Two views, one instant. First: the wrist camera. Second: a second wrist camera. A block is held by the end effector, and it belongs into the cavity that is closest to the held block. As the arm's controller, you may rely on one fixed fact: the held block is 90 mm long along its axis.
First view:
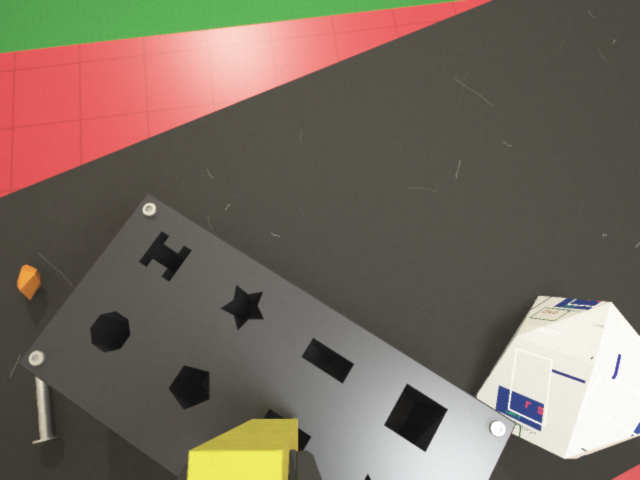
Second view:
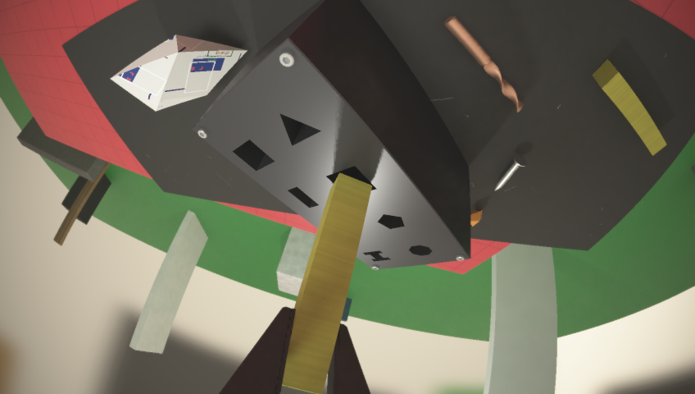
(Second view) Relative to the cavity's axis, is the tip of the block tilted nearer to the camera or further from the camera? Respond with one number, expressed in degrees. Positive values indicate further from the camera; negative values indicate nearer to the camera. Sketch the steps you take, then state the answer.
If it were straight, the block would be seen about 54° from end-on
It's seen about 56° from end-on
Its rear end leans 56 - 54 = 2° further from the camera, so its tip points nearer to the camera
=> -2
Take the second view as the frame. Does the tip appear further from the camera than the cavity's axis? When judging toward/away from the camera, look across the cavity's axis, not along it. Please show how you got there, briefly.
Tip at [350, 187], cavity at [351, 182]
Gap along the axis ≈ 2.1 mm
Pushed straight in, it lands at [351, 183]
Its miss has a component of 1.2 px further from the camera
Scale that way ≈ 1.26 px/mm
Offset = 1.2 / 1.26 = 1.0 mm
=> yes
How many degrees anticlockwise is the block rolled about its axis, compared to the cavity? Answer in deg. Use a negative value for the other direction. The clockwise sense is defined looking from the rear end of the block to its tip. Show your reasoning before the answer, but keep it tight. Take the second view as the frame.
Across its tip, its midline runs from [334, 181] to [366, 193]
Matched to the cavity, that would run from [339, 177] to [360, 196]
So it's rolled about 32° anticlockwise
=> 32
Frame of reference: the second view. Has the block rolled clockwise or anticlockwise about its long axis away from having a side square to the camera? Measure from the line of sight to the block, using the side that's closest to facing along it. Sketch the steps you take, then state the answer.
Across its tip, its midline runs from [334, 181] to [366, 193]
Square to the camera, that would run from [334, 182] to [366, 191]
So it's rolled about 11° clockwise
=> clockwise
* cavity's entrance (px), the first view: [276, 445]
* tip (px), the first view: [275, 443]
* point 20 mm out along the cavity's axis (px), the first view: [272, 454]
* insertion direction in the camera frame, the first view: [-0.01, 0.26, 0.97]
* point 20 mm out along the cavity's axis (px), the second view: [341, 218]
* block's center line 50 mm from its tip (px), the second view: [322, 289]
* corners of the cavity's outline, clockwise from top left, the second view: [325, 176], [354, 165], [376, 189], [348, 197]
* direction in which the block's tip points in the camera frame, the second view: [0.22, -0.82, 0.53]
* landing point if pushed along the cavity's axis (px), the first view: [275, 442]
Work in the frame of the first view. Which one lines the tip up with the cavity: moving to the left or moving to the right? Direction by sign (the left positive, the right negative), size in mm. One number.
-0.4
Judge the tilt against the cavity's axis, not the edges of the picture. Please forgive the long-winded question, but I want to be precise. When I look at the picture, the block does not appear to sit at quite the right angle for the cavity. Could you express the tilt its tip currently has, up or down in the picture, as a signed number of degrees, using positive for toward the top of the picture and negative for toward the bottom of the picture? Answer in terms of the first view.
-2°
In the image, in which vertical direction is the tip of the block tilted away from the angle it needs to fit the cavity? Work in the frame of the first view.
Down
